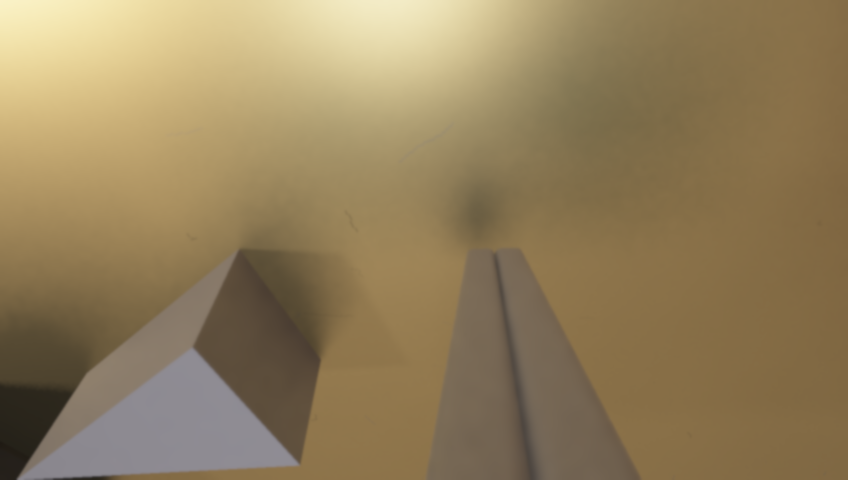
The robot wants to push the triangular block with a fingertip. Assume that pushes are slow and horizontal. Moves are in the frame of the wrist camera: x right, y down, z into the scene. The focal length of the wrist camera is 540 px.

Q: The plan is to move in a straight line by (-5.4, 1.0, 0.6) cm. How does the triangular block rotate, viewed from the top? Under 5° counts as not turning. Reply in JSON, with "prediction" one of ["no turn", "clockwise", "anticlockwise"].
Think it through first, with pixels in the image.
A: The push goes from (491, 282) to (179, 336).
In the image, it goes mostly left.
The center of mass is at (193, 378). Projected to the push's height, it's at (194, 374).
The push's line passes above the center of mass.
Pushing left, above the center of mass, turns it counterclockwise.
Answer: {"prediction": "anticlockwise"}
